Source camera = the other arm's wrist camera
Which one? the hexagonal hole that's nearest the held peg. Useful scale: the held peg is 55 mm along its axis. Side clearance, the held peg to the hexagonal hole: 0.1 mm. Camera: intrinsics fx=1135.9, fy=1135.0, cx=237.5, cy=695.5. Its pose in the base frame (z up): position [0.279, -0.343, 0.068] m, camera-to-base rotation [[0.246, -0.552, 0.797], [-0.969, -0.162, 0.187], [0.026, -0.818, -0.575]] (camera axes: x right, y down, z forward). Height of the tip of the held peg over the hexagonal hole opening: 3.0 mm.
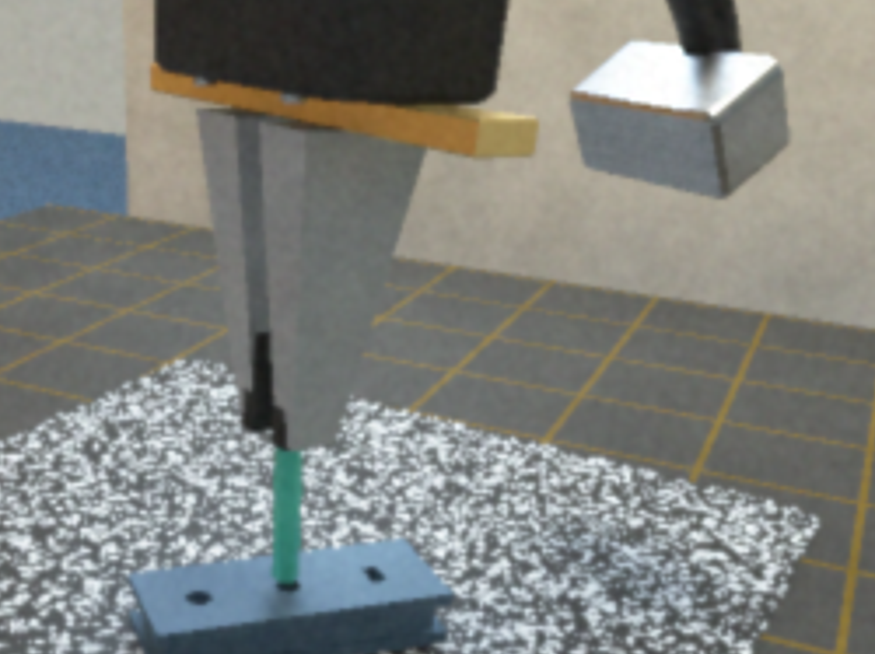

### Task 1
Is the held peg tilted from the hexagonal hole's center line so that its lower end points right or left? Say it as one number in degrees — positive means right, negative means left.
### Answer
1
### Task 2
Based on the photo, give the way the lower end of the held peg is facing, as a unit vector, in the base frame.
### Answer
[0.08, -0.01, -1.00]
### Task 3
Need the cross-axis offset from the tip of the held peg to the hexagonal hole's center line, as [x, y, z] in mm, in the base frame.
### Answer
[0.5, -0.8, 0.0]
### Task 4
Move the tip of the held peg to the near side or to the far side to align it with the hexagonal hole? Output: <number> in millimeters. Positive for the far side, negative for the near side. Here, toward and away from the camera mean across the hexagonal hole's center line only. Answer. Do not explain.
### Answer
0.3
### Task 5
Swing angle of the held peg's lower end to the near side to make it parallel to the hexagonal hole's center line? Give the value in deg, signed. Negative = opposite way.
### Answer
4
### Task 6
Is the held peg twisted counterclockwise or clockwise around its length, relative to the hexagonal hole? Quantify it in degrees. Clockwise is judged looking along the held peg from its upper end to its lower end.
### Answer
Unclear from this view: somewhere between 18° clockwise and 42° counterclockwise. A closer look or another angle would help.
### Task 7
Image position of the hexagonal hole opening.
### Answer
x=288, y=585
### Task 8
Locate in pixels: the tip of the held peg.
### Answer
x=285, y=576
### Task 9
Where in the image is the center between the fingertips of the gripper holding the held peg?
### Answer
x=286, y=435
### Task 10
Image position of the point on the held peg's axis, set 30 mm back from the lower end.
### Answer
x=288, y=471
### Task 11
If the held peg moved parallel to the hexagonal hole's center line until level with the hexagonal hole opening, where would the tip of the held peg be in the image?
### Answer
x=284, y=586
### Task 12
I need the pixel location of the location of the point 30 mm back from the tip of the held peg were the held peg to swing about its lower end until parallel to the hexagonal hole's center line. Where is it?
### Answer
x=291, y=468
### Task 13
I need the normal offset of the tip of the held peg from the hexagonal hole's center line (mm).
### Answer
1.0 mm
